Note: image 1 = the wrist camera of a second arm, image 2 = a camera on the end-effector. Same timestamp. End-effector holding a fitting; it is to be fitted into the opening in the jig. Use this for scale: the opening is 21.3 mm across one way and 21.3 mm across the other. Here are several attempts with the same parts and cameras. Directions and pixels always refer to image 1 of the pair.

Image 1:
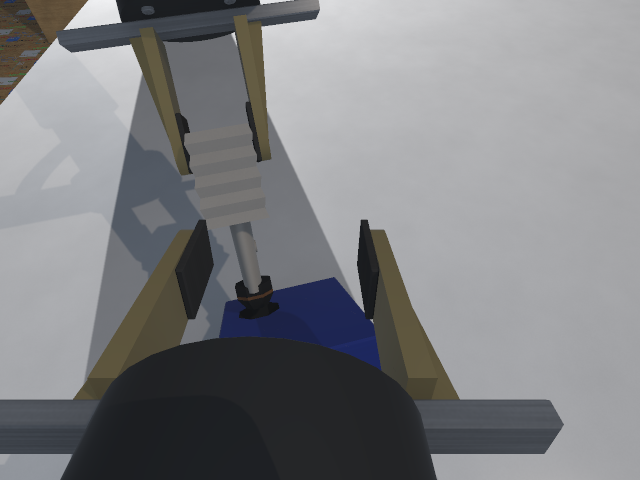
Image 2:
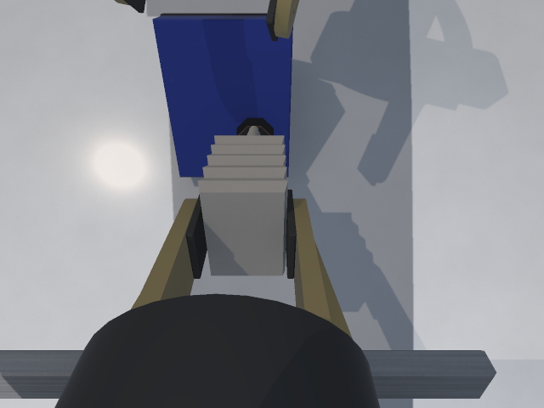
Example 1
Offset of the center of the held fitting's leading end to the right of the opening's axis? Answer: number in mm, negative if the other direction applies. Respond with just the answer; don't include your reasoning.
0.0
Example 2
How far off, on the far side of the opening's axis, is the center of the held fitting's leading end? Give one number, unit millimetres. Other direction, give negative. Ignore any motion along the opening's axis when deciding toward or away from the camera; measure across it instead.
0.0
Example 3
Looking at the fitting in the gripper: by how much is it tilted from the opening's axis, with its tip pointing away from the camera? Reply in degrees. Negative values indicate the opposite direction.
0.0

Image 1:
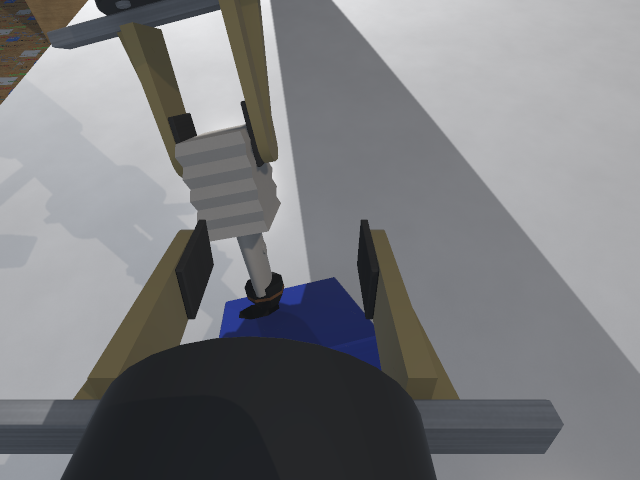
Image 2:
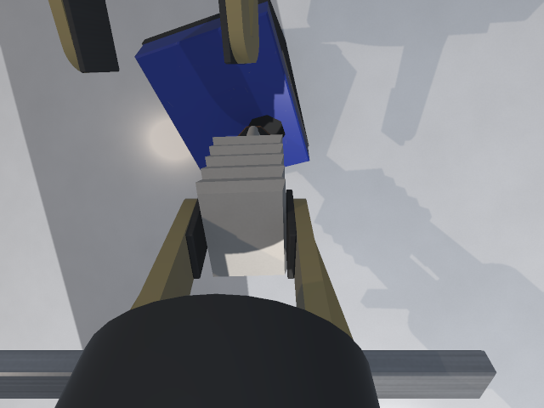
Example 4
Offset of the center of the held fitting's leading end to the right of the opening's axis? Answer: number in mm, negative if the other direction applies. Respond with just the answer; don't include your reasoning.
+5.9
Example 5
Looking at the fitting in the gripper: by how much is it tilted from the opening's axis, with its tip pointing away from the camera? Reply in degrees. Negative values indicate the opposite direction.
+10.1

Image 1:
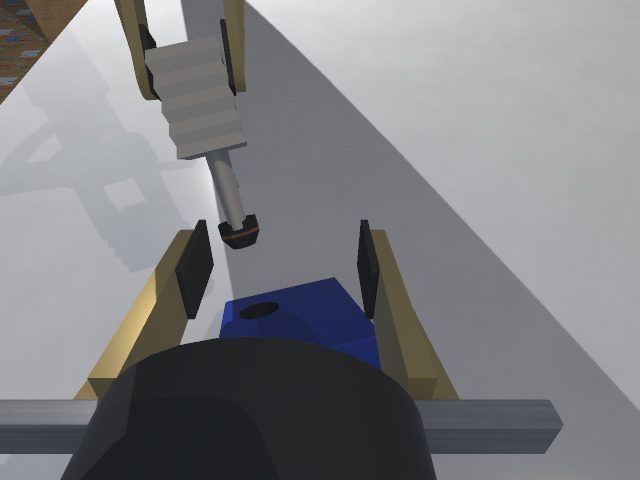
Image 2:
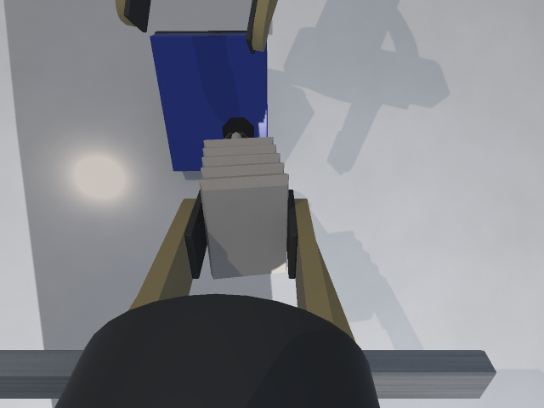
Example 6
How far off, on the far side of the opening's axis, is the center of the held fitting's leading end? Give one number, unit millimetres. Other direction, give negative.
-6.4
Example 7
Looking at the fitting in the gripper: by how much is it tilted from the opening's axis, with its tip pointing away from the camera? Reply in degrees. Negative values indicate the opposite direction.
+1.5

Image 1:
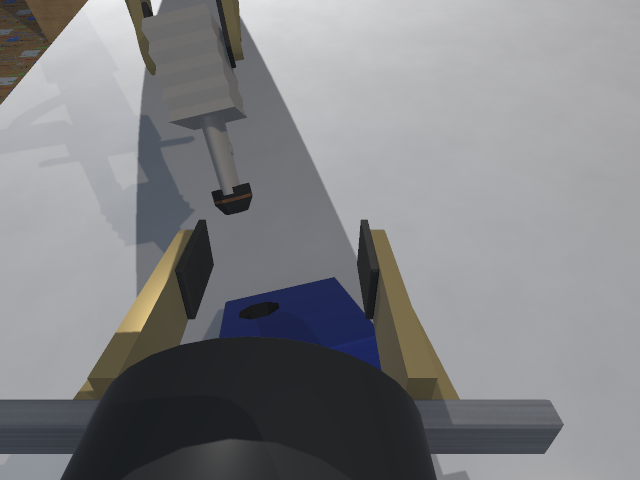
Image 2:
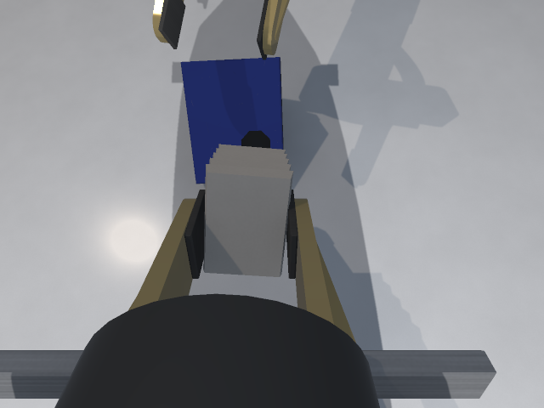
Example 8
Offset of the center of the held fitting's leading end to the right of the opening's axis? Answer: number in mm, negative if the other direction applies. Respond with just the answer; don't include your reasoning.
-0.1
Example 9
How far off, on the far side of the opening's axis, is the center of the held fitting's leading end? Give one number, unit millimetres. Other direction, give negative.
+3.2

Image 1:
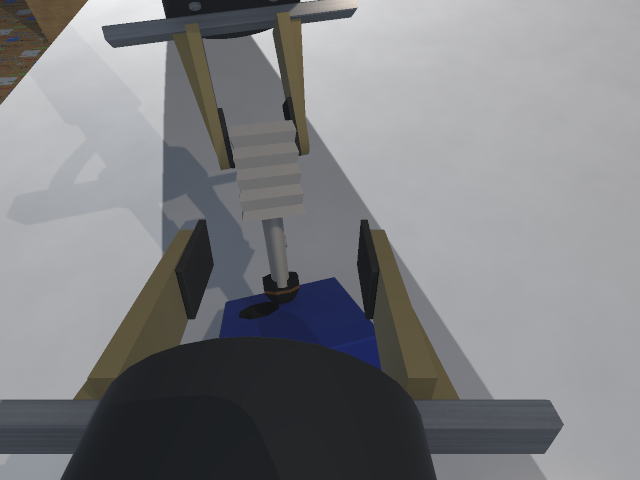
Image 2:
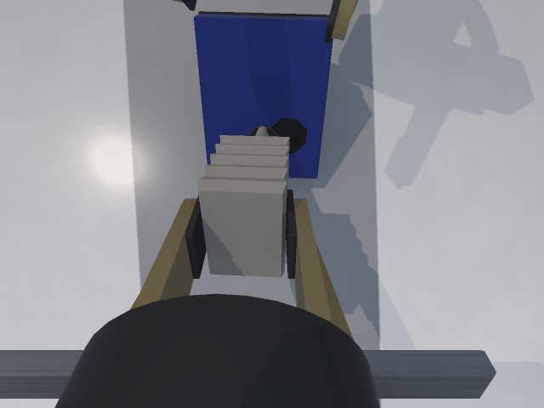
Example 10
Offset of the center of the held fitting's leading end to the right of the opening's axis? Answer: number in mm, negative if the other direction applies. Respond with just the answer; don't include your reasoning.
+13.5
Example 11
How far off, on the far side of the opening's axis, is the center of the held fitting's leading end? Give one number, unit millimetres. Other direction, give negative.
+0.4

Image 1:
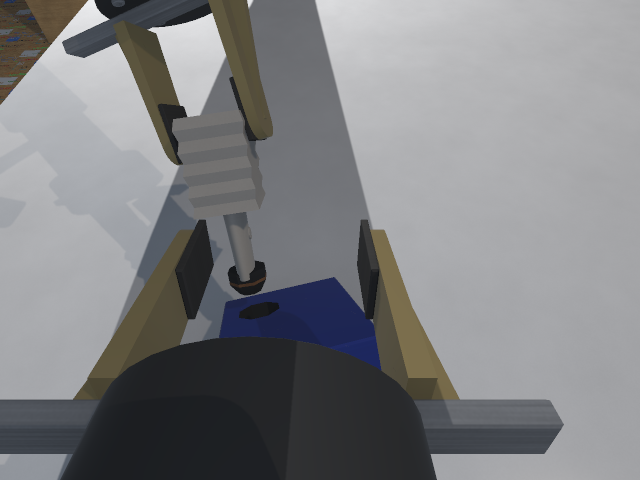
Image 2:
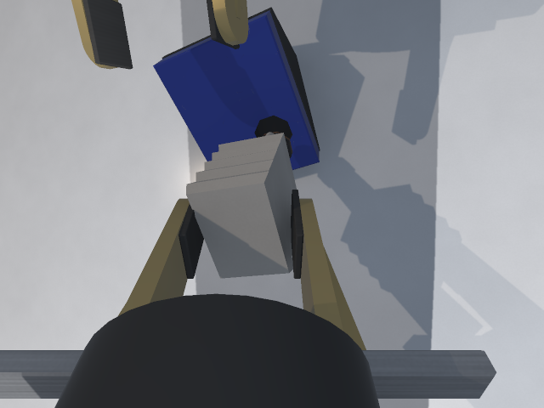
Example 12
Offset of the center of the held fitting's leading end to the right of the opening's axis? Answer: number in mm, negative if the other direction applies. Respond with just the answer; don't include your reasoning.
-1.9
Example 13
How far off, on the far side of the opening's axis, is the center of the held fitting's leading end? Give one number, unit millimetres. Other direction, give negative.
+2.7
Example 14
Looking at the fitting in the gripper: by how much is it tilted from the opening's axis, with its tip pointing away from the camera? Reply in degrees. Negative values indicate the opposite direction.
+6.5
